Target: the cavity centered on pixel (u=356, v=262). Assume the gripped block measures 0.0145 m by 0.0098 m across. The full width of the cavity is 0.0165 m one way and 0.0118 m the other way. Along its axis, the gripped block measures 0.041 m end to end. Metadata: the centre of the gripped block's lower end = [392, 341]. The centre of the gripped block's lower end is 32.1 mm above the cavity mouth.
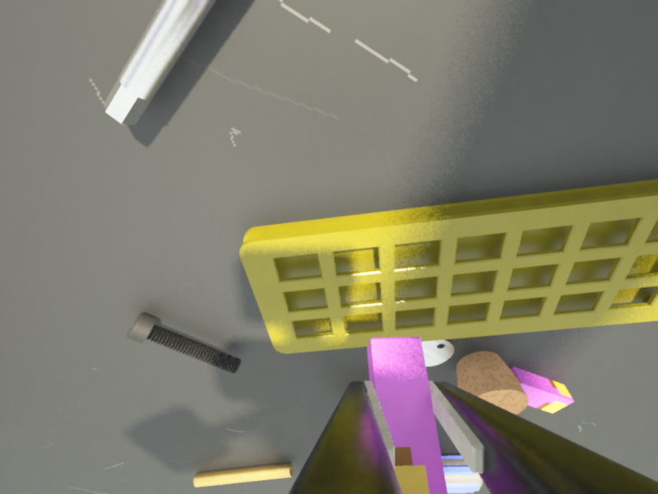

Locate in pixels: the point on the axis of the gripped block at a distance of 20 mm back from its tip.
[402, 415]
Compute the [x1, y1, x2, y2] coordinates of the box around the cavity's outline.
[332, 247, 379, 276]
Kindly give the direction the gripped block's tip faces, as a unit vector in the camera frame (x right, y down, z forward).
[-0.02, -0.85, 0.52]
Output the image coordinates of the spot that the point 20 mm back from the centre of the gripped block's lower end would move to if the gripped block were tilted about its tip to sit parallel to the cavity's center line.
[405, 406]
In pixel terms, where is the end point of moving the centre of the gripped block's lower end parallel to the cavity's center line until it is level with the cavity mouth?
[378, 270]
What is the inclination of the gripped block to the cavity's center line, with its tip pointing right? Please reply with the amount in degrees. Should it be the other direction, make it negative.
+3
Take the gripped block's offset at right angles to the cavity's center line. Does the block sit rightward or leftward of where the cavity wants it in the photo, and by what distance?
Rightward, 7.4 mm
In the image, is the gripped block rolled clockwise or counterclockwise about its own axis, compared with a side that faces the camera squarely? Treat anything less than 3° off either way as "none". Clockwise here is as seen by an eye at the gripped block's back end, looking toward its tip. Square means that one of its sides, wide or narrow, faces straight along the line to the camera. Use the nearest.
Clockwise
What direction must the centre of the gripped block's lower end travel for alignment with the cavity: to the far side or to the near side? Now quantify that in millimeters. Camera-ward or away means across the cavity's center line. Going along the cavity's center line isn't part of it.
5.7 mm to the near side
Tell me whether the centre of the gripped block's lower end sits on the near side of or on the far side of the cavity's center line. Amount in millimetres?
5.7 mm to the far side
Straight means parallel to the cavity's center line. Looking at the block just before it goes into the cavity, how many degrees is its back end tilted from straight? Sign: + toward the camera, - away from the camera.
-21°
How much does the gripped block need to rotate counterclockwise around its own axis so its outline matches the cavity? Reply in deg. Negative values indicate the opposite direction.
+8
